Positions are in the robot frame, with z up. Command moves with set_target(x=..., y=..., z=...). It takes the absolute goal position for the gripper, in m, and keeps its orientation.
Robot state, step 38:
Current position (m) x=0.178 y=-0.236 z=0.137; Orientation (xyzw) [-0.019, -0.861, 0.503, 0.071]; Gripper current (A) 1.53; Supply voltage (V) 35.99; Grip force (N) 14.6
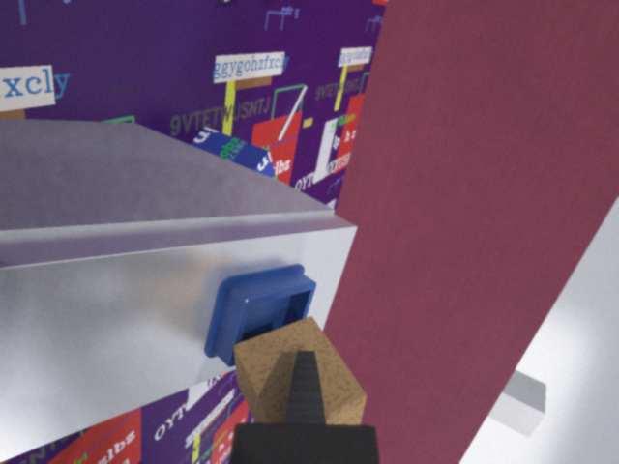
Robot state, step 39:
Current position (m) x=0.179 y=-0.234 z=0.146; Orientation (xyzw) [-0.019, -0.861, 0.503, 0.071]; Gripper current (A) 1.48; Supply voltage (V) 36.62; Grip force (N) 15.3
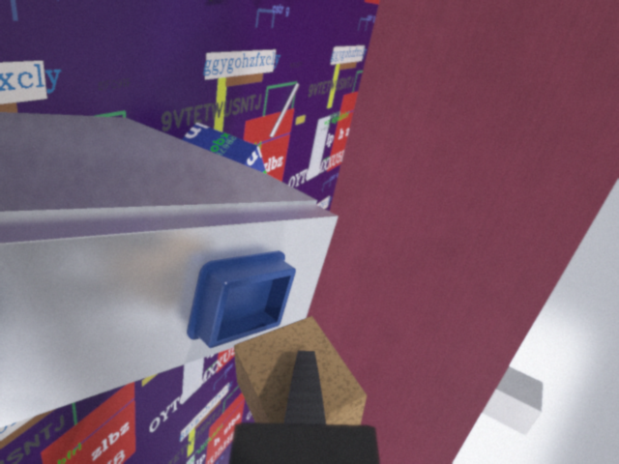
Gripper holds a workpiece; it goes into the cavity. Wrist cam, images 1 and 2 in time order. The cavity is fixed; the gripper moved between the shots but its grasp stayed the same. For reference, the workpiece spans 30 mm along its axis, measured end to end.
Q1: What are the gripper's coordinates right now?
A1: x=0.179 y=-0.234 z=0.146
